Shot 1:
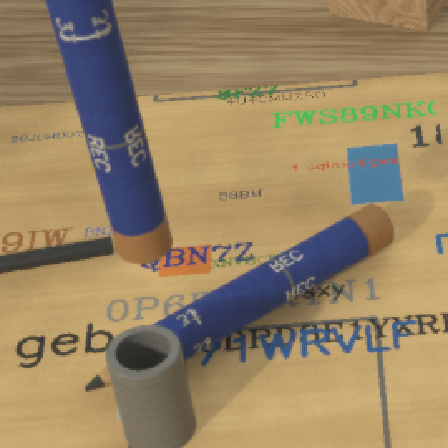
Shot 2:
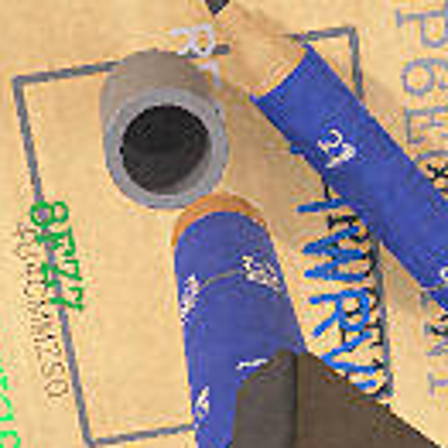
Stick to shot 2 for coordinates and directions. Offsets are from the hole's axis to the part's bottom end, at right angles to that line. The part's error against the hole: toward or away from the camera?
Away
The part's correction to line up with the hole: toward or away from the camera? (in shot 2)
Toward
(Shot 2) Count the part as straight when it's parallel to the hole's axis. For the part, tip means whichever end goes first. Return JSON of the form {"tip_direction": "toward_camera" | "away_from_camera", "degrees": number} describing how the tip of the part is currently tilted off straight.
{"tip_direction": "away_from_camera", "degrees": 2}
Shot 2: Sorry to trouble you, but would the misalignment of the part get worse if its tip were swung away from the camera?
Yes
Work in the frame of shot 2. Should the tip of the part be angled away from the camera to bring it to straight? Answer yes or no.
no
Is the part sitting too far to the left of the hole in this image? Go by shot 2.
No
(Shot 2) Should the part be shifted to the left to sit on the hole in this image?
Yes
